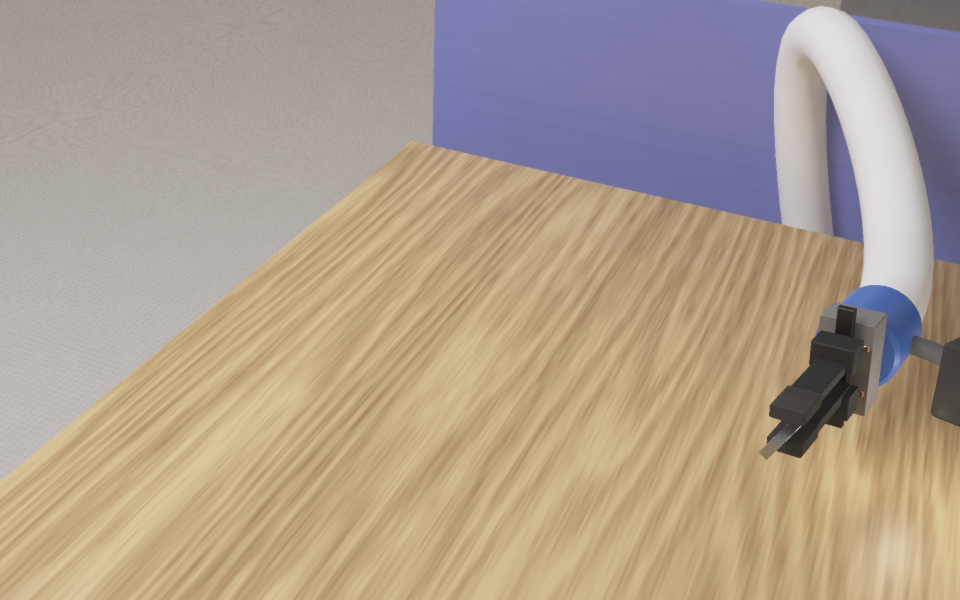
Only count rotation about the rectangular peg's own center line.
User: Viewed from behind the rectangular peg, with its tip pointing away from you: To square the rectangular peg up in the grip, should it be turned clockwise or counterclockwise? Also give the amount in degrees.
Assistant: 31.6 degrees clockwise

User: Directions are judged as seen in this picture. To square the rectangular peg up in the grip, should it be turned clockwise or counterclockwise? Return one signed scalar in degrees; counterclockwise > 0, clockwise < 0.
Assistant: 31.6
